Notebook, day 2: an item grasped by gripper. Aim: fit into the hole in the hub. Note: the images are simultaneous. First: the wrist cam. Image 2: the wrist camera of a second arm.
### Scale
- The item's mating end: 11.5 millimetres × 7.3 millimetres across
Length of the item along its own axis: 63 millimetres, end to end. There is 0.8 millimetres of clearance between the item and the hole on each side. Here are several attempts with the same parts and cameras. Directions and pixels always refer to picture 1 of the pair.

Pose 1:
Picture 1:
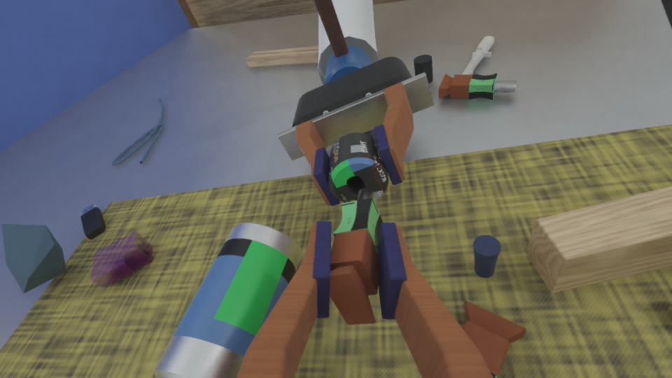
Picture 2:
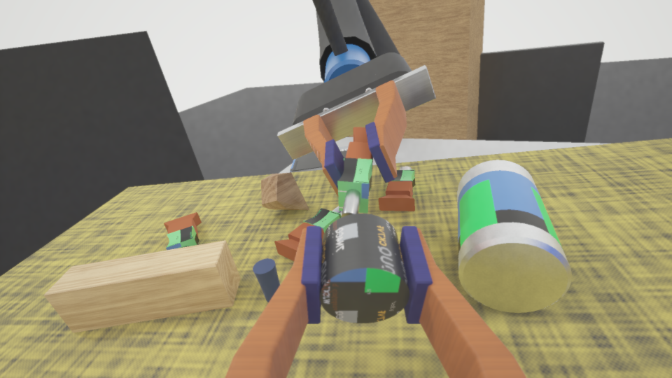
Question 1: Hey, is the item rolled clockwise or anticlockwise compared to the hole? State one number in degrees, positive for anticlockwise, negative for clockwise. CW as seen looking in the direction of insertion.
-2
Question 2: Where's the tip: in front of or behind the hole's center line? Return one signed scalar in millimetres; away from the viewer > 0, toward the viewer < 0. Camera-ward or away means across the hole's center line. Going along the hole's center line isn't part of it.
-1.6
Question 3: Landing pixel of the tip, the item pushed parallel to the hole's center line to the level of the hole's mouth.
(366, 182)
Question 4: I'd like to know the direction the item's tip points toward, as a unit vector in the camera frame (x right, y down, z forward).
[0.19, -0.58, 0.79]

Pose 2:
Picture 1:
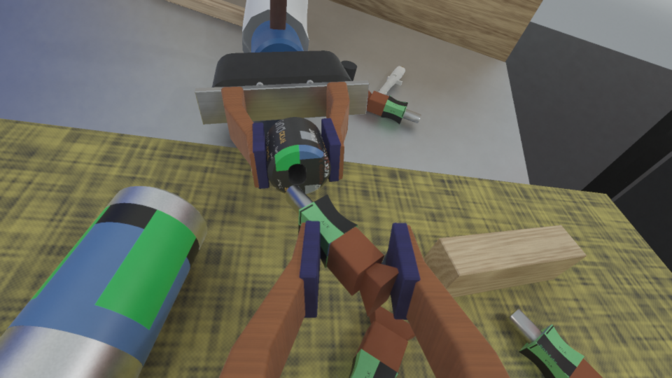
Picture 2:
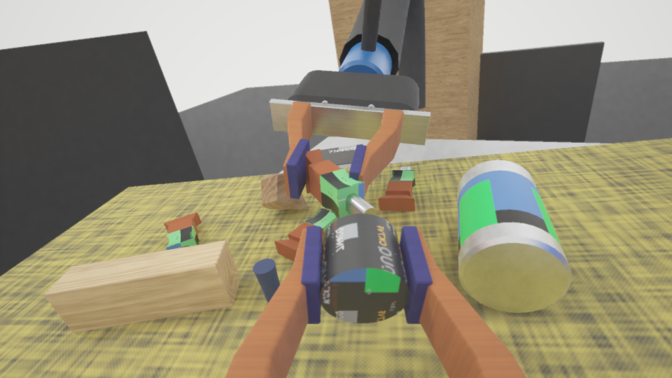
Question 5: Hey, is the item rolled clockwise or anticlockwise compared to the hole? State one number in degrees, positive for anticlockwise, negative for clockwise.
0
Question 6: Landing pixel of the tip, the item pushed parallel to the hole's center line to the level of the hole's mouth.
(289, 175)
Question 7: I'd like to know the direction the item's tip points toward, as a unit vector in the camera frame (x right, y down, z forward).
[-0.63, -0.62, 0.47]
